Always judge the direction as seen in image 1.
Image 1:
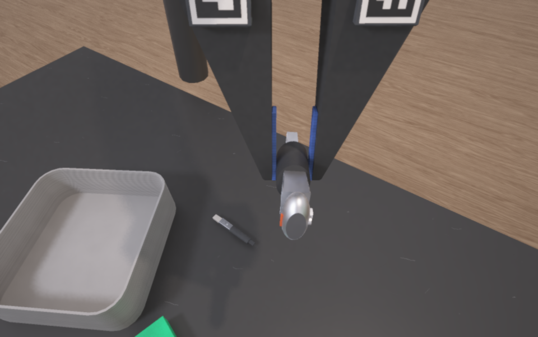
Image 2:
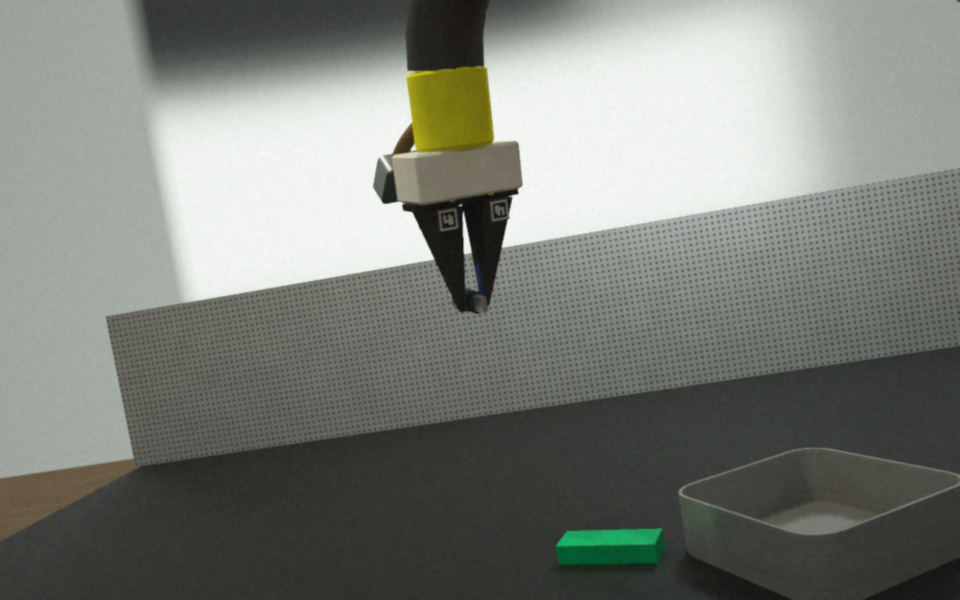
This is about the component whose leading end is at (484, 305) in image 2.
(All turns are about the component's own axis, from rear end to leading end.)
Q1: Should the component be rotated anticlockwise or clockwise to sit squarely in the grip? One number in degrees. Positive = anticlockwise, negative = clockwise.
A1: 4.2
